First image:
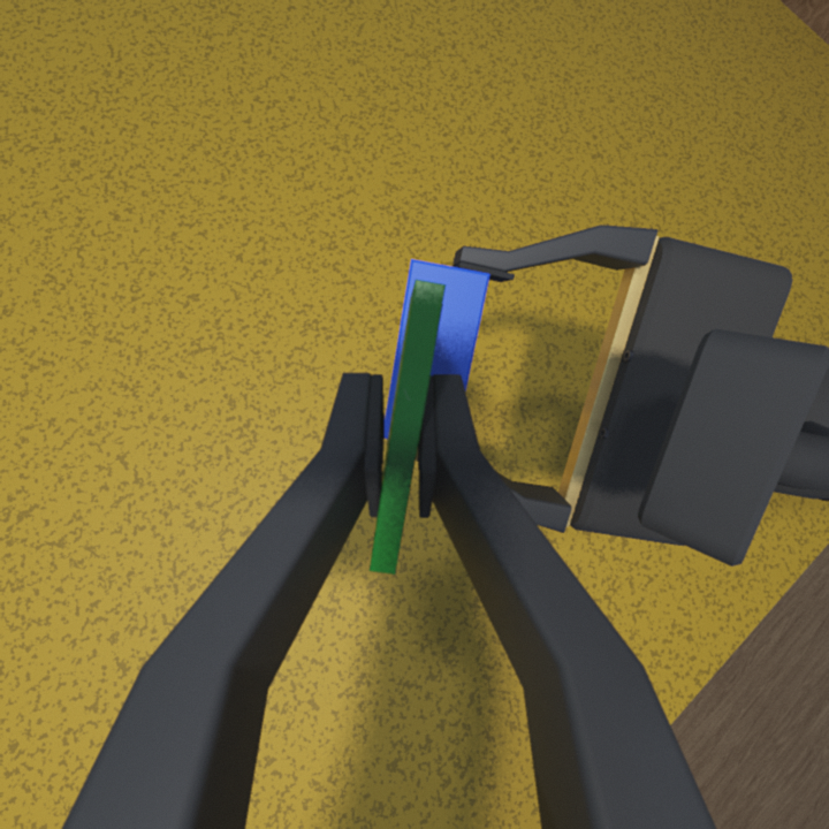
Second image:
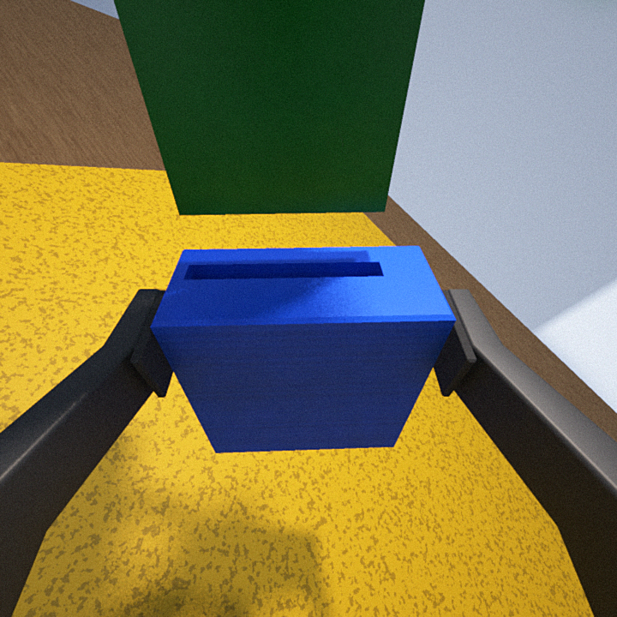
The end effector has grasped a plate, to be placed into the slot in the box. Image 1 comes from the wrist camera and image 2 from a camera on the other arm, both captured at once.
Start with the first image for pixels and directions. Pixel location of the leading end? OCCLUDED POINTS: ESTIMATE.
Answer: x=405, y=371
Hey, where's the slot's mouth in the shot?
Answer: x=422, y=370
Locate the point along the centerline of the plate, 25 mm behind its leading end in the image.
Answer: x=404, y=382
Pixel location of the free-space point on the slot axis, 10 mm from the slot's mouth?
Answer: x=423, y=374
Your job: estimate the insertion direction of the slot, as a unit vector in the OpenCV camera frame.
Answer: [-0.02, -0.23, 0.97]
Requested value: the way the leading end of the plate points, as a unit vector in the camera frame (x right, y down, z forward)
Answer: [-0.02, -0.23, 0.97]
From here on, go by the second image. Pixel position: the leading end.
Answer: x=283, y=209
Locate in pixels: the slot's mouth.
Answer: x=284, y=270
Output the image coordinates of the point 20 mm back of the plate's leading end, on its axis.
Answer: x=278, y=122
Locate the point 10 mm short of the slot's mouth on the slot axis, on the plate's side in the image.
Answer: x=283, y=238
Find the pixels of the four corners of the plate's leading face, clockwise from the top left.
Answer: x=183, y=206, x=380, y=203, x=384, y=212, x=179, y=216
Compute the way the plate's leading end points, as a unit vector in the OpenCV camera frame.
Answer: [-0.01, 0.71, 0.71]
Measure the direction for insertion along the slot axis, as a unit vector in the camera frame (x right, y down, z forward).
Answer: [-0.01, 0.71, 0.71]
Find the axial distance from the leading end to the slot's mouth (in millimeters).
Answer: 14.2
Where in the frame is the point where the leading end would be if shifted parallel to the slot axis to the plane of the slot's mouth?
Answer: x=285, y=255
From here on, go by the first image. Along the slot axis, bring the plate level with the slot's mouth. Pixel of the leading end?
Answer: x=405, y=367
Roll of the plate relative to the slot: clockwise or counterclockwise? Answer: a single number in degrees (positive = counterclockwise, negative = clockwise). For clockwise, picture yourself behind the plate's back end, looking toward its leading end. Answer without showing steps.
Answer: 1
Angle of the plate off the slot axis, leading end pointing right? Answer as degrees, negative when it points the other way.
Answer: 0
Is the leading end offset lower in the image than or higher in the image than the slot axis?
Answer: Higher
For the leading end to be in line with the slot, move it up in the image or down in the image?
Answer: Down
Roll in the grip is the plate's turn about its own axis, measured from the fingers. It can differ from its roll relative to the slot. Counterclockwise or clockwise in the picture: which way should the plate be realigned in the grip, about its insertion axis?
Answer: counterclockwise
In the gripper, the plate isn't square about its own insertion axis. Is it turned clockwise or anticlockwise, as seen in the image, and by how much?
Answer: clockwise, 8°
